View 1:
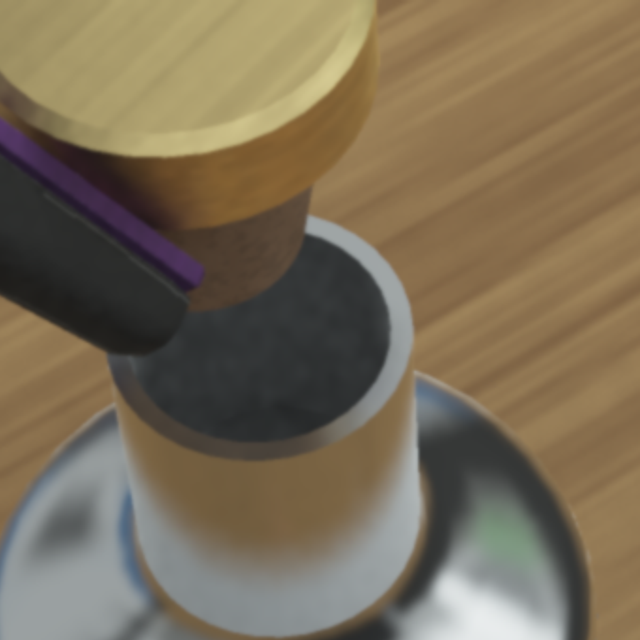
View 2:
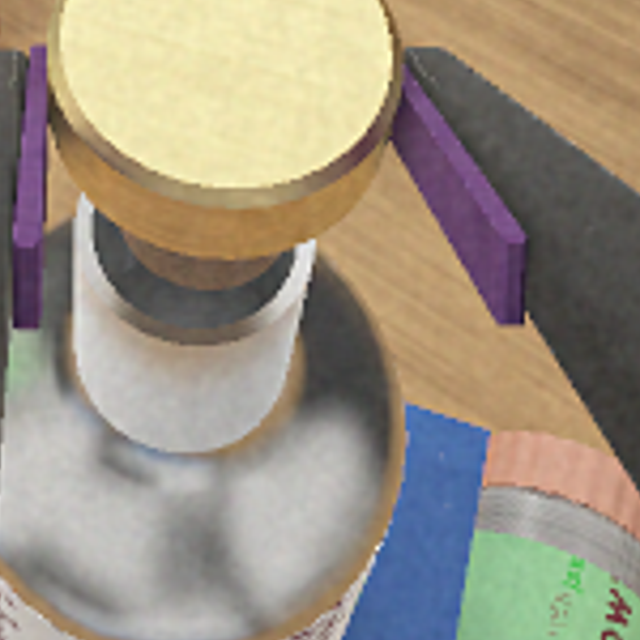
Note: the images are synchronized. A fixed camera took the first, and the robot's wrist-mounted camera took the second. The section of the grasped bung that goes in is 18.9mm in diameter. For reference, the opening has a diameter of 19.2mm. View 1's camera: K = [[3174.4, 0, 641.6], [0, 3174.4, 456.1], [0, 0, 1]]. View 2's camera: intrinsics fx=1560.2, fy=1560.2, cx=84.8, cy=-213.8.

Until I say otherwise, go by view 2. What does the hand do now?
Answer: Move the grasped bung 0.7 mm left and 3.8 mm away from the camera. Then slide it straight in.
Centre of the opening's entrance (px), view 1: (259, 332)
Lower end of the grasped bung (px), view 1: (196, 222)
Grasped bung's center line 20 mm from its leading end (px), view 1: (172, 36)
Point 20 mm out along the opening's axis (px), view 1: (240, 162)
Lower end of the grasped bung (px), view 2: (204, 205)
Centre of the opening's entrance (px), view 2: (194, 229)
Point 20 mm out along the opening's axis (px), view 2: (207, 115)
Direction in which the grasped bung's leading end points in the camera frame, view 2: [0.00, 0.68, 0.73]
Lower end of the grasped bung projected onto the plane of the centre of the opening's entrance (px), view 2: (197, 268)
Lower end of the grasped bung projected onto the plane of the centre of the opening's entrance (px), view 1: (209, 319)
